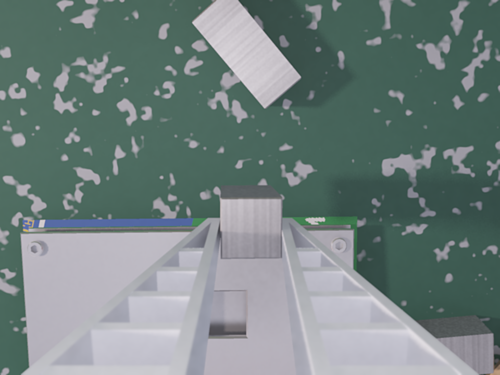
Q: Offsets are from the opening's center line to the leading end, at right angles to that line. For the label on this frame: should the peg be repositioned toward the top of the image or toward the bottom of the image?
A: Bottom

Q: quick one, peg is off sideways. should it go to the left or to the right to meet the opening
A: to the left

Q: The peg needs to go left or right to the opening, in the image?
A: Left

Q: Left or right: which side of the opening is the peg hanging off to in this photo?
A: right

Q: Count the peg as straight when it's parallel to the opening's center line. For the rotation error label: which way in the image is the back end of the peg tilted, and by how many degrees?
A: Right, 3°

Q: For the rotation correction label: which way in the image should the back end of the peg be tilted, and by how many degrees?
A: Left, 3°

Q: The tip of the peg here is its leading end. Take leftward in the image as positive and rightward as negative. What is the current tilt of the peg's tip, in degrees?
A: 3°

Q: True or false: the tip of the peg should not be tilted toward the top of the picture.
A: False
